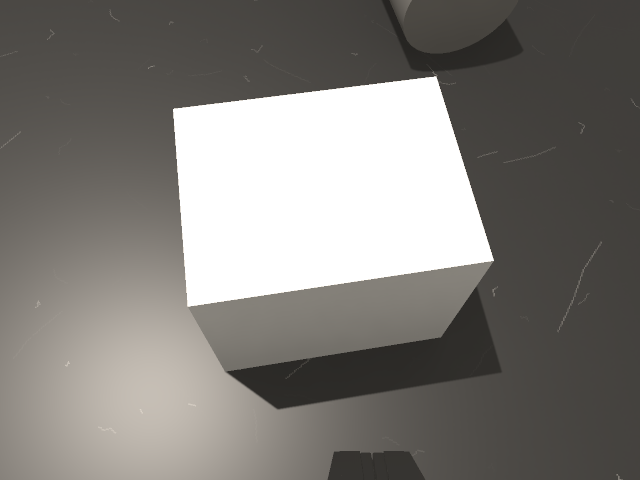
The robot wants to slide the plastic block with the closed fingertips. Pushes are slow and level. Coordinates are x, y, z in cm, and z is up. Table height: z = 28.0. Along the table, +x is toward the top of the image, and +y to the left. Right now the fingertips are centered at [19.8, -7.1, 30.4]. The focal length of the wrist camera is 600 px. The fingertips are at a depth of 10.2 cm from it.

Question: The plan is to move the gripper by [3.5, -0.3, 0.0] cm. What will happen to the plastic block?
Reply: It slides, and turns counterclockwise by about 10° (seen from above).
